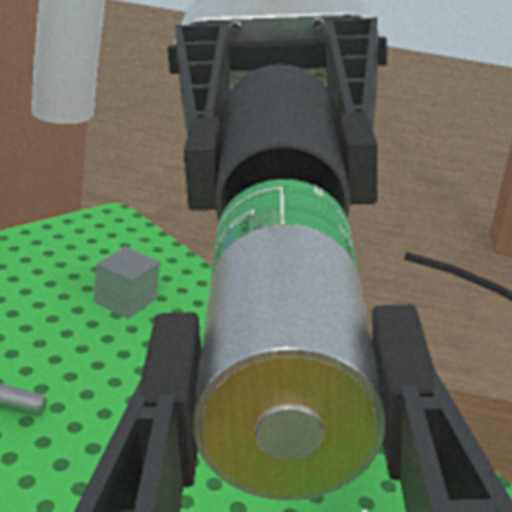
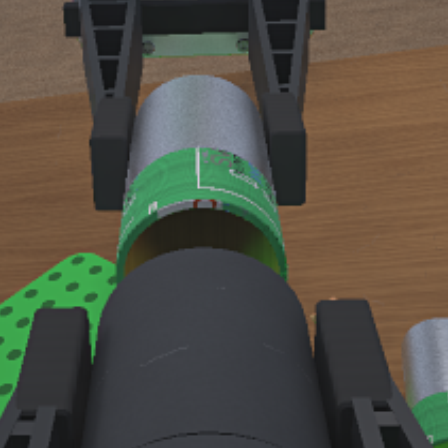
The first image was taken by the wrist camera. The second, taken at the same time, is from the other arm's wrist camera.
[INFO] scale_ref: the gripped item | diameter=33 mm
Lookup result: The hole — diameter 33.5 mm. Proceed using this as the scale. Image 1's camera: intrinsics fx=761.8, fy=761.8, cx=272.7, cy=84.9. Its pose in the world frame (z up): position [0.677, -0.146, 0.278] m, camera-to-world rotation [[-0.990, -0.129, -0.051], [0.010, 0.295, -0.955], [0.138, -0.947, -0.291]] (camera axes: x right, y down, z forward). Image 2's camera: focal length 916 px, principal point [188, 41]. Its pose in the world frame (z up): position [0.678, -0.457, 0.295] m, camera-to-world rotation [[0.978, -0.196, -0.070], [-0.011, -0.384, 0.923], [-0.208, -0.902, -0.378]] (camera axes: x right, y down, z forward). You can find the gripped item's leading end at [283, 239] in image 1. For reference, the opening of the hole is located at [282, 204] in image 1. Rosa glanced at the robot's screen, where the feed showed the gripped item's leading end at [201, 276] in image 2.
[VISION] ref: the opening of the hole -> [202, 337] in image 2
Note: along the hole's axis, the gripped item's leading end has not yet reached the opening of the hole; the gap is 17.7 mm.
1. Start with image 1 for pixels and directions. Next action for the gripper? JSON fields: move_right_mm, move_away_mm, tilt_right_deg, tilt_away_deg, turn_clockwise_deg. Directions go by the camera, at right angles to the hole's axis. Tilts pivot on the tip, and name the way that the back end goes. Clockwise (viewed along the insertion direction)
{"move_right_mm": 0.1, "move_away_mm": 0.0, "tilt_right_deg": 0, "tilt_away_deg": 0, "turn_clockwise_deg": 0}
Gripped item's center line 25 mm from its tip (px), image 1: [285, 301]
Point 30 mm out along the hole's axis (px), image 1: [284, 267]
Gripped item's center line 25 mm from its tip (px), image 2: [199, 208]
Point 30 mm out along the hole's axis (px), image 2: [200, 241]
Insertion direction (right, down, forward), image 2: [0.00, 0.34, -0.94]
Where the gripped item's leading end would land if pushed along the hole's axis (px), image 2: [203, 337]
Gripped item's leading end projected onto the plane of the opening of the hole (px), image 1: [282, 204]
